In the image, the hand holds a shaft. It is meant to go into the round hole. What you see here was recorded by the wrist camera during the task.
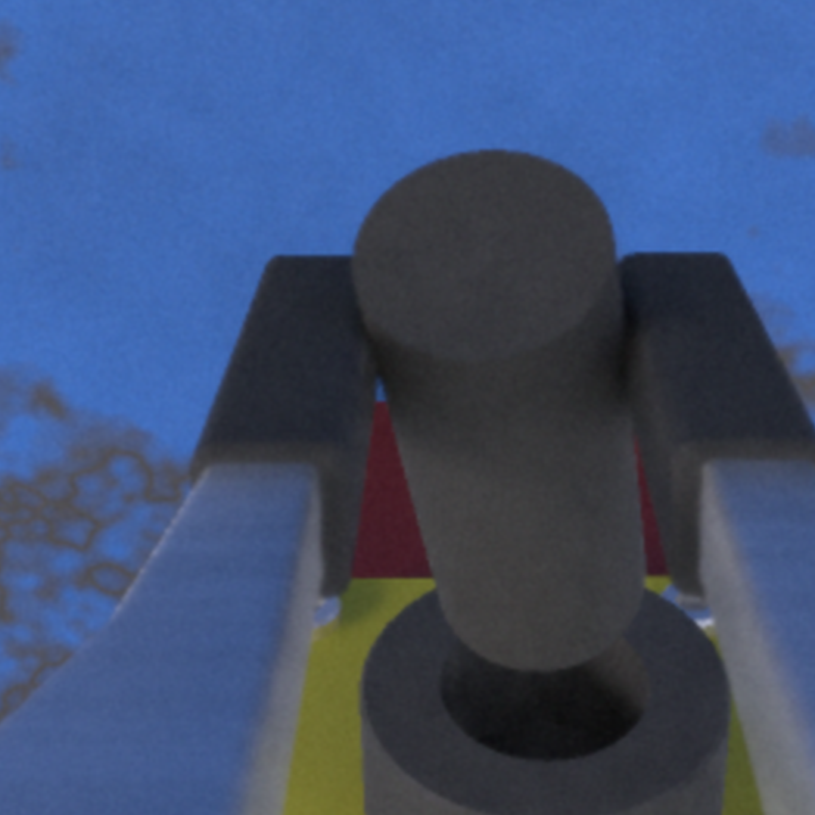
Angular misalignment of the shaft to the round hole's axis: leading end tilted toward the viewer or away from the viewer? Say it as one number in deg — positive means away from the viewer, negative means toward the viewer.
21

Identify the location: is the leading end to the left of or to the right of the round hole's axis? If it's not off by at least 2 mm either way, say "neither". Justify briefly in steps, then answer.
Leading end at (541, 574), round hole at (544, 683)
Gap along the axis ≈ 10.5 mm
Pushed straight in, it lands at (539, 674)
Its miss has a component of 5.5 px to the left
Scale that way ≈ 12.54 px/mm
Offset = 5.5 / 12.54 = 0.4 mm
Answer: neither

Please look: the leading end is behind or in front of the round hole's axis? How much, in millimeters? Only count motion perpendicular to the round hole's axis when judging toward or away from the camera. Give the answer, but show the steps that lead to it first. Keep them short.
Leading end at (541, 574), round hole at (544, 683)
Gap along the axis ≈ 10.5 mm
Pushed straight in, it lands at (539, 674)
Its miss has a component of 8.2 px away from the viewer
Scale that way ≈ 8.89 px/mm
Offset = 8.2 / 8.89 = 0.9 mm
Answer: 0.9 mm behind

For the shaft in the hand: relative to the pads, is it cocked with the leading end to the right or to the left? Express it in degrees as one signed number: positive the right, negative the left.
6

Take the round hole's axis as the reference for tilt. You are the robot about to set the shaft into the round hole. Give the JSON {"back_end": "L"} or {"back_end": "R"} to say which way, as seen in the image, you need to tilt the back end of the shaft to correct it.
{"back_end": "R"}

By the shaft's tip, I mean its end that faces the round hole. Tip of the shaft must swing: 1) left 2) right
1
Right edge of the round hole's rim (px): (649, 686)
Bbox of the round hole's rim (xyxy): [440, 612, 649, 760]
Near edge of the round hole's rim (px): (543, 761)
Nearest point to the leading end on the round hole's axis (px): (546, 582)
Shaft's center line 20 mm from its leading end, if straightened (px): (545, 362)
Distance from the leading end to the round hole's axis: 1.0 mm
